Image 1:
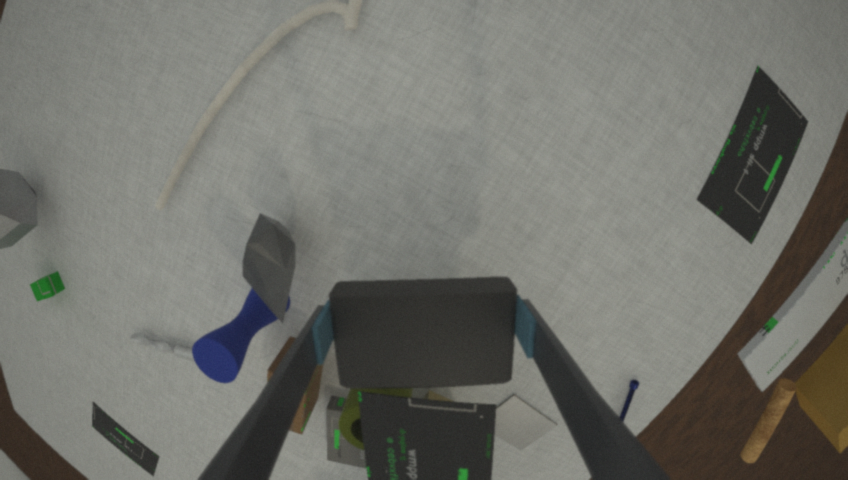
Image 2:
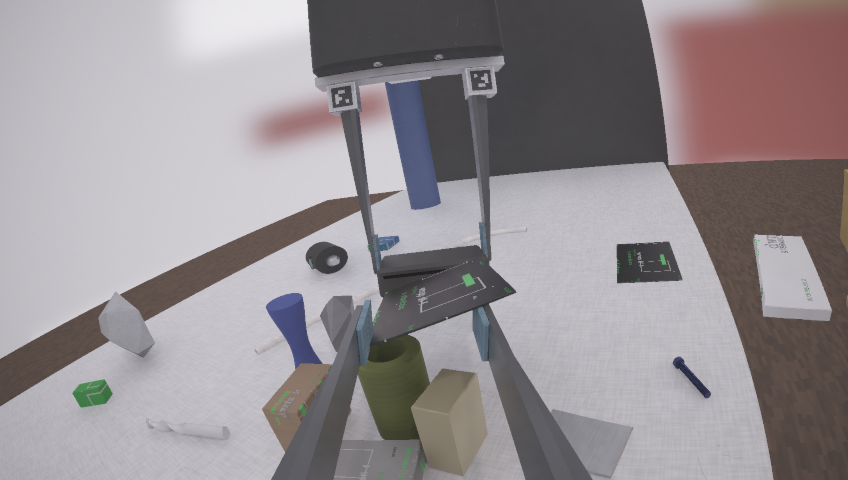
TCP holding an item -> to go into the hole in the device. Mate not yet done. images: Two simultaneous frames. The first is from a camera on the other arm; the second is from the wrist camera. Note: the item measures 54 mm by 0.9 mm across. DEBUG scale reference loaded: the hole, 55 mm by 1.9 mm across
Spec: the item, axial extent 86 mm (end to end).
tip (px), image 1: (424, 399)
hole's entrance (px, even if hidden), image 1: (424, 383)
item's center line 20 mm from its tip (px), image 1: (425, 441)
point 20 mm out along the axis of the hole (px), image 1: (425, 425)
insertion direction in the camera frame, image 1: [-0.03, -0.98, -0.21]
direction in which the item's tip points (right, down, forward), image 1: [-0.03, -0.99, -0.12]
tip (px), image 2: (432, 275)
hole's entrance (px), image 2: (432, 272)
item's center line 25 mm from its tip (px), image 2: (433, 284)
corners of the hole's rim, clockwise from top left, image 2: (383, 276), (480, 264), (481, 267), (384, 279)
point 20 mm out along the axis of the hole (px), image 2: (433, 282)
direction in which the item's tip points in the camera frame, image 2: [0.00, -0.09, 1.00]
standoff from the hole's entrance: 7.0 mm
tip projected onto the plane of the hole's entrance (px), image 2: (432, 272)
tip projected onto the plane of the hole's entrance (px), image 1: (424, 384)
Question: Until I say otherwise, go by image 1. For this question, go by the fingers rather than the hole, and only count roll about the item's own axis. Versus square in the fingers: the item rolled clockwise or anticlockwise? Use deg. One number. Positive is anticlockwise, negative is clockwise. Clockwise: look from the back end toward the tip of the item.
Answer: +19.3
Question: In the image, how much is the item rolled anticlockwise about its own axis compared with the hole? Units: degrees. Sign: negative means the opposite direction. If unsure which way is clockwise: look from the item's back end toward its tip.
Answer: +14.4
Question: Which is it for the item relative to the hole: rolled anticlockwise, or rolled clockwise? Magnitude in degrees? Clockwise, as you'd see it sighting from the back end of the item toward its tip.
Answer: anticlockwise, 14.4 degrees
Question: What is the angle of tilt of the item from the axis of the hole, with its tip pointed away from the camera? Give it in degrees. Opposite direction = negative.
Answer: +4.8
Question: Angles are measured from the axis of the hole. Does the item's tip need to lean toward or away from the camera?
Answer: It needs to lean toward the camera.
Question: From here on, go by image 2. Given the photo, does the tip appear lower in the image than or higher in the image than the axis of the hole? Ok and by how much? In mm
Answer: 0.0 mm
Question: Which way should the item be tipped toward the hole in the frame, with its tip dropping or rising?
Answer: rising
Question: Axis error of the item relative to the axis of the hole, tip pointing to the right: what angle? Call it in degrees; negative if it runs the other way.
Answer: +0.7
